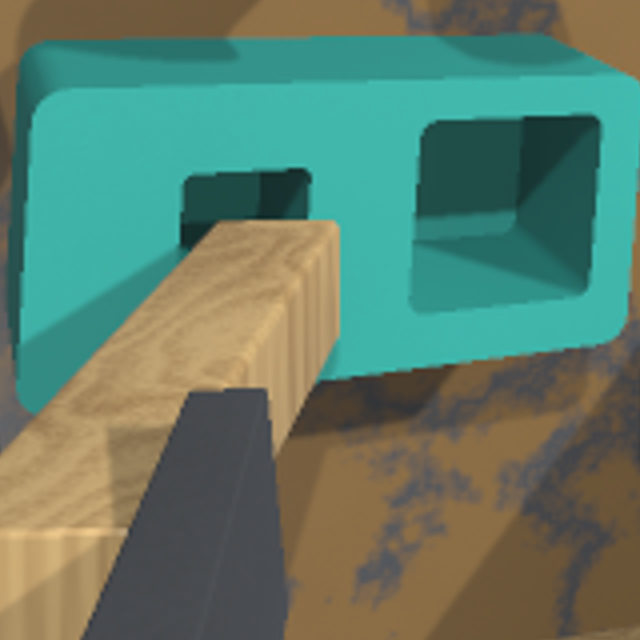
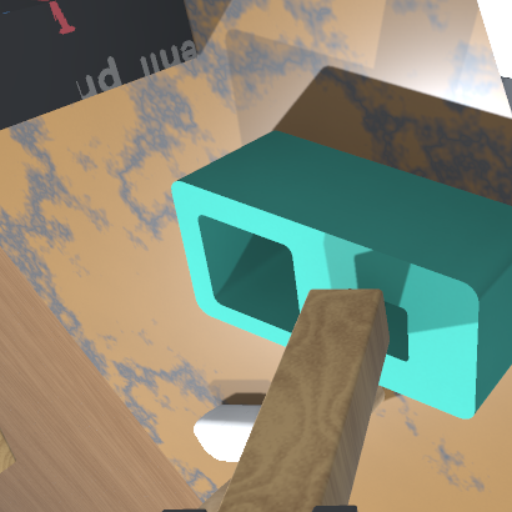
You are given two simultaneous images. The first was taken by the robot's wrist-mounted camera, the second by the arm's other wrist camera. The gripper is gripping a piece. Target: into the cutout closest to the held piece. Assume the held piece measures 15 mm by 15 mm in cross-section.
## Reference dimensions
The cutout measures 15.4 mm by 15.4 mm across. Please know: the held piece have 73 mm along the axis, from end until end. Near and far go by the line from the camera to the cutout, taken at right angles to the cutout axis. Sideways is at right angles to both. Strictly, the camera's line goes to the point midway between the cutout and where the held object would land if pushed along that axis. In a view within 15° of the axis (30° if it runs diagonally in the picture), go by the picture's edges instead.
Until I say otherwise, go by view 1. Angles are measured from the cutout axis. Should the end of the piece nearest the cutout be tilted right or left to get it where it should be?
left
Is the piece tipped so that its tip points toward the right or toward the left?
Its tip points toward the right.
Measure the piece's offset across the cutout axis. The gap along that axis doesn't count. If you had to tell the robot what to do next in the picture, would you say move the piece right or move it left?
I'd say move it left.
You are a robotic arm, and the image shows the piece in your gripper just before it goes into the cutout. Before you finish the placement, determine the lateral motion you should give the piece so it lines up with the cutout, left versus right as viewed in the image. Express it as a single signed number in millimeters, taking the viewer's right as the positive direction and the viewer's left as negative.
-3 mm
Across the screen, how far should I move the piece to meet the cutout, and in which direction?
3 mm to the left
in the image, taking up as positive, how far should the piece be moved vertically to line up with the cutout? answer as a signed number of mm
+5 mm
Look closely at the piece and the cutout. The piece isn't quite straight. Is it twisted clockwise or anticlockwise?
anticlockwise
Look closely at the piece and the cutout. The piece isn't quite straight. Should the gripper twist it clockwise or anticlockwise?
clockwise
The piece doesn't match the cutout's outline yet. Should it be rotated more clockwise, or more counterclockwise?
It should be rotated more clockwise.
